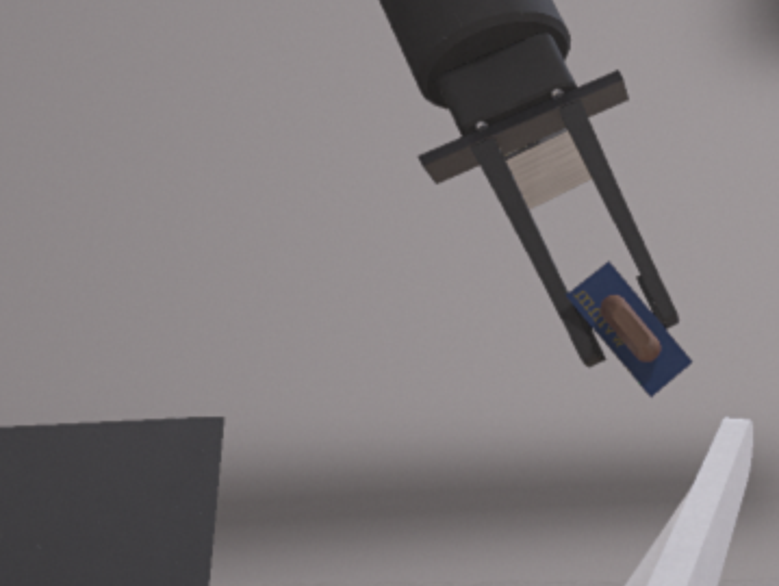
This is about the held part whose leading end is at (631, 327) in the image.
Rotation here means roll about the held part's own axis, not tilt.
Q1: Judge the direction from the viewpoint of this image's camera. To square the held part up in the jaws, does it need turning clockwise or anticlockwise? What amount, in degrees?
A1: clockwise, 13.2°
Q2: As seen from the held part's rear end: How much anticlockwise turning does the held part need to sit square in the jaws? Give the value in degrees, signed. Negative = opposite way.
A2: 13.2
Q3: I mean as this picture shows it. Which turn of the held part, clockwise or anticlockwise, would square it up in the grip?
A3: clockwise
